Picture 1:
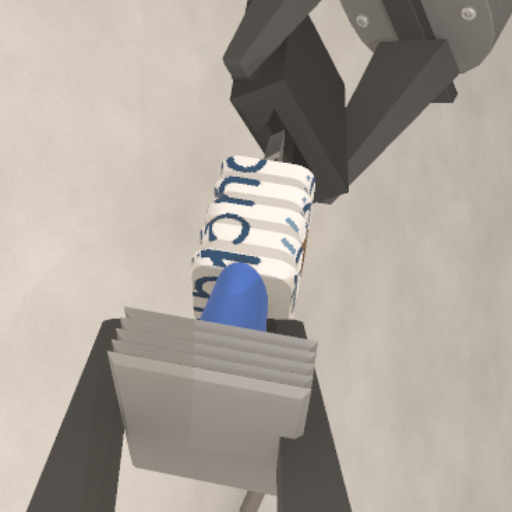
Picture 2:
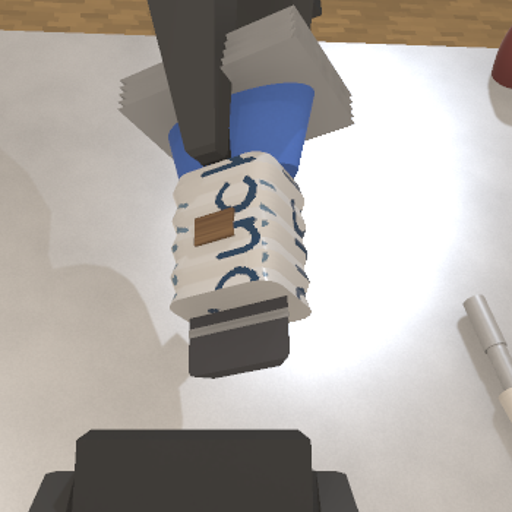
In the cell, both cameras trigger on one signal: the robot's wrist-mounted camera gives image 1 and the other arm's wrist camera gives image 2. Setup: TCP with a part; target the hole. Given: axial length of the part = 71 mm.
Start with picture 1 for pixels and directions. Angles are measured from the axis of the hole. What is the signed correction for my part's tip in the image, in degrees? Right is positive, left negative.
-6.3°
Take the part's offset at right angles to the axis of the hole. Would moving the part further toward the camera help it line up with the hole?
No
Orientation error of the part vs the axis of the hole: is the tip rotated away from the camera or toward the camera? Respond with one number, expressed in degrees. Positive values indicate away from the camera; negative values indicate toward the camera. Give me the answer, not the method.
-4.2
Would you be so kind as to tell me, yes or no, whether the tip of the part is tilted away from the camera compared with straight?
No
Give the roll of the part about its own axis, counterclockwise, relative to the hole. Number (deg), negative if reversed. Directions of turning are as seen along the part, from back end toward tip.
-29.7
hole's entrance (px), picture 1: x=286, y=142
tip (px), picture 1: x=275, y=160
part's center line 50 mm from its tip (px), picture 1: x=233, y=334
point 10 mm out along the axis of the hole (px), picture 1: x=285, y=167
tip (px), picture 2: x=242, y=370
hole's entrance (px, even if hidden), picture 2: x=216, y=432
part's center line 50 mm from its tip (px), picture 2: x=239, y=158
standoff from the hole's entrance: 1.22 cm
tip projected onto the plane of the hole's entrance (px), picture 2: x=242, y=432
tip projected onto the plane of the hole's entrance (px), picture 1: x=277, y=129
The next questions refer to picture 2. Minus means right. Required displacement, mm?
5.0 mm
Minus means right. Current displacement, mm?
-5.0 mm
